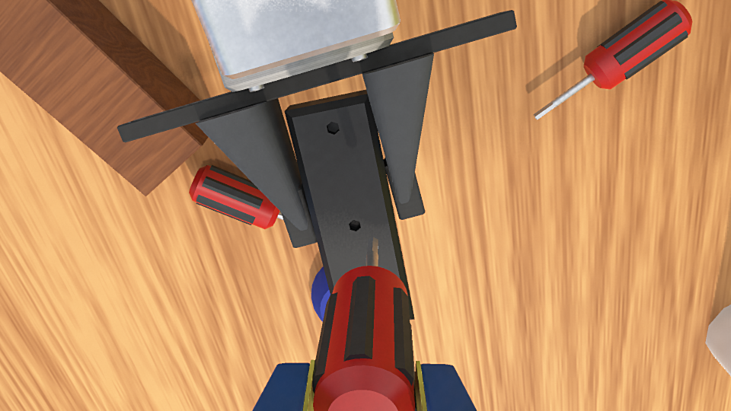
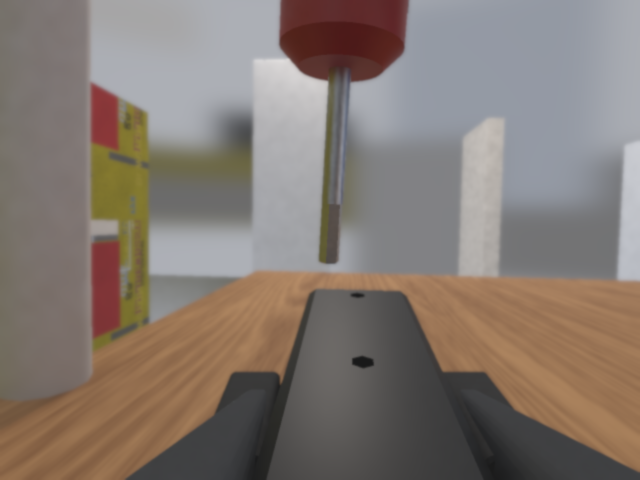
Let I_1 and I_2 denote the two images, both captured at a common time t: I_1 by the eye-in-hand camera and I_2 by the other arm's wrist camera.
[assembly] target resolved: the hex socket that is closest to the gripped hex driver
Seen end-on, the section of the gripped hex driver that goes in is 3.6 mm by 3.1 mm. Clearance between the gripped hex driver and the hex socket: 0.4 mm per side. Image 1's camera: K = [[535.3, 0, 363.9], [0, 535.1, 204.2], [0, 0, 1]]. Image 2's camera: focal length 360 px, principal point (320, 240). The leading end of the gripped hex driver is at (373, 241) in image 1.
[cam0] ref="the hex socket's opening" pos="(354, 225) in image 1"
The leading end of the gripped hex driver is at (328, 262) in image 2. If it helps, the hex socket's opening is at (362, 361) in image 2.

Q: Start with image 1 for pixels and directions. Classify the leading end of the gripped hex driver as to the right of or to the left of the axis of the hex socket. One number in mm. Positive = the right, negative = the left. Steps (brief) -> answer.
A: Tip at (373, 241), hex socket at (354, 225)
Gap along the axis ≈ 18.3 mm
Pushed straight in, it lands at (372, 221)
Its miss has a component of 17.4 px to the right
Scale that way ≈ 2.87 px/mm
Offset = 17.4 / 2.87 = 6.1 mm
=> 6.1
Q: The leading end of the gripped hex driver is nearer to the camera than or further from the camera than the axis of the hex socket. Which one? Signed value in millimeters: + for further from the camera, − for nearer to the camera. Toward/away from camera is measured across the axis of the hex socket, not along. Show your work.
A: Image 1: tip at (373, 241), hex socket at (354, 225)
Image 2: tip at (328, 262), hex socket at (362, 361)
Let g be the gap along the axis, d the offset away from image 1's camera, and s the offset to the right in image 1
s ≈ 6.1 mm
In image 1 it looks 4.8 mm out along the axis: 0.35 g + 0.93 d - 0.04 s = 4.8
In image 2 it looks 15.6 mm out along the axis: 0.87 g + 0.49 d + 0.07 s = 15.6
Solving: g = 18.3 mm, d = -1.4 mm
=> -1.4
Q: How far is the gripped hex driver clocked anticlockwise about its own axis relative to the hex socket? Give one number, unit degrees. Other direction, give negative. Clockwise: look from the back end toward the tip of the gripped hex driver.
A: -12
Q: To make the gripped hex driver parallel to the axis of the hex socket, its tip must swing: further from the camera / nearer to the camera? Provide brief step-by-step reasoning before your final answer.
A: If it were straight, the gripped hex driver would be seen about 22° from end-on
It's seen about 26° from end-on
Its back end leans 26 - 22 = 4° further from the camera, so its tip points nearer to the camera
=> Further
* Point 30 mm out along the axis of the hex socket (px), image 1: (353, 261)
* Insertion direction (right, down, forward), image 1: [0.00, -0.32, 0.95]
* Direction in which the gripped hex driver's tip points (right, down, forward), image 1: [0.04, -0.37, 0.93]
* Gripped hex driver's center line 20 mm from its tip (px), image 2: (335, 141)
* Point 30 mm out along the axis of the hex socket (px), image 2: (367, 193)
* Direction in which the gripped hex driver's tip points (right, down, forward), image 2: [-0.06, 0.99, 0.15]
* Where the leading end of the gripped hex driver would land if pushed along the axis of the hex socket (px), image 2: (327, 361)
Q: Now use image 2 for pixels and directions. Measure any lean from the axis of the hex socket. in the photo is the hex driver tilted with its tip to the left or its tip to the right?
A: left
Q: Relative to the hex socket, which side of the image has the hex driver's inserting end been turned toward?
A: Left
